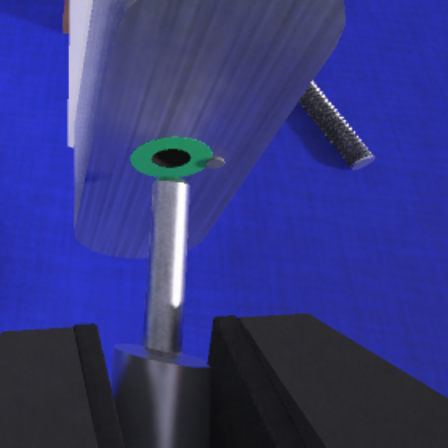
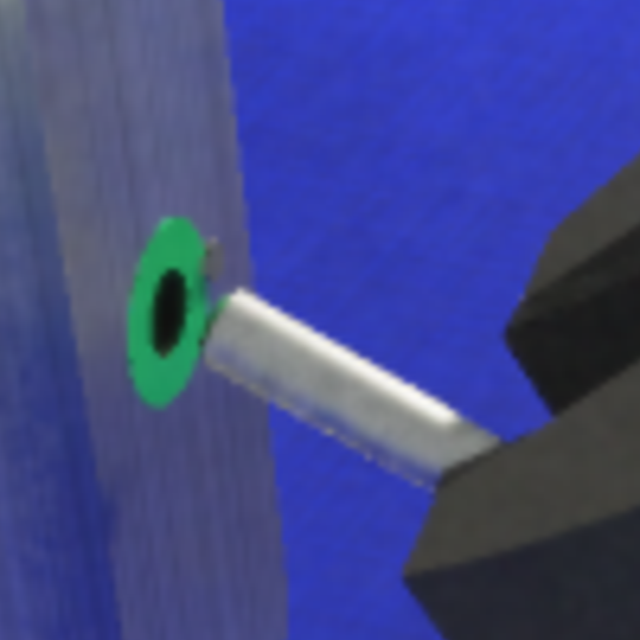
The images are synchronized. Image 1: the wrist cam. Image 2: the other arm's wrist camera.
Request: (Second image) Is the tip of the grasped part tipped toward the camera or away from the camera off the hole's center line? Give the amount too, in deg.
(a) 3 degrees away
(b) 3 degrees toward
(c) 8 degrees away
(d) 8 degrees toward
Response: d

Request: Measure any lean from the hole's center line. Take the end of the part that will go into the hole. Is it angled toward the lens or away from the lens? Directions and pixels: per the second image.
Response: Toward the lens

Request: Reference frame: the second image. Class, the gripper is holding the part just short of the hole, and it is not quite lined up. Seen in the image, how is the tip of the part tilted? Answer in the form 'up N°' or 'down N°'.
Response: up 20°

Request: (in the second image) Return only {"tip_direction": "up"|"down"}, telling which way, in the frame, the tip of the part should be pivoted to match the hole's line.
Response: {"tip_direction": "down"}
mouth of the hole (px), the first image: (170, 158)
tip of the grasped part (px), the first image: (171, 178)
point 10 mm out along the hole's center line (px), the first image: (181, 242)
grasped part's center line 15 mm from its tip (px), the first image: (163, 323)
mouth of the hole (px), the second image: (168, 312)
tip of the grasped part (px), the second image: (214, 321)
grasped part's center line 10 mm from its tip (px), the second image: (384, 419)
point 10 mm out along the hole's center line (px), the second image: (350, 341)
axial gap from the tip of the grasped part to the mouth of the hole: 3 mm
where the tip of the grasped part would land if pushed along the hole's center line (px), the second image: (166, 314)
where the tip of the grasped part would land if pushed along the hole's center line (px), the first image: (169, 158)

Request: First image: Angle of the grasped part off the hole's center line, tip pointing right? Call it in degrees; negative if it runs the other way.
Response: 10

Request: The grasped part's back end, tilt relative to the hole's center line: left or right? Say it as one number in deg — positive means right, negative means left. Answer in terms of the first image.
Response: -10
